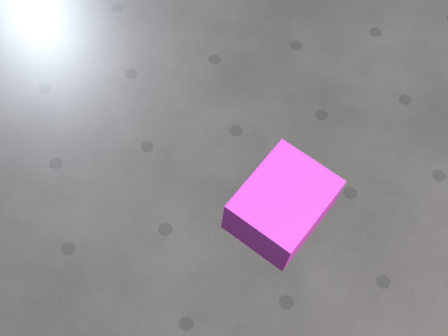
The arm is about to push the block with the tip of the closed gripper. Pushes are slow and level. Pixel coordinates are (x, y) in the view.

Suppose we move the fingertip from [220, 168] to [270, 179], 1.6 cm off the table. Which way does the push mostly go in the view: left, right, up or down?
right

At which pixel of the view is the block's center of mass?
[282, 204]

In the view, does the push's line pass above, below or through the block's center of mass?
Above it

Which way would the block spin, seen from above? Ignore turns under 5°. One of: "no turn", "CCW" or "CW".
CW
